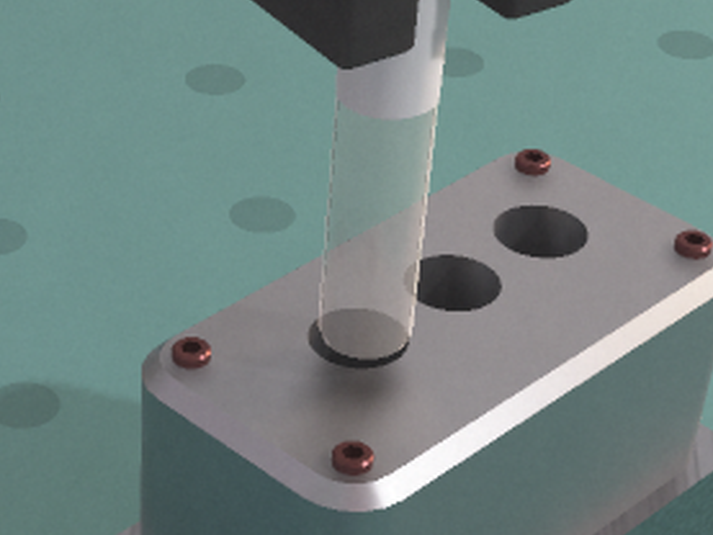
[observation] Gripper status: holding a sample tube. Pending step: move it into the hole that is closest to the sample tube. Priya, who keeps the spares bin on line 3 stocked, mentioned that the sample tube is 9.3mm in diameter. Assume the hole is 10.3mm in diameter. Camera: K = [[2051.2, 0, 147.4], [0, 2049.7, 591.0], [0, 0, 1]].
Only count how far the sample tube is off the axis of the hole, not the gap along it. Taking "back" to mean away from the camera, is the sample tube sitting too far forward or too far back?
too far forward
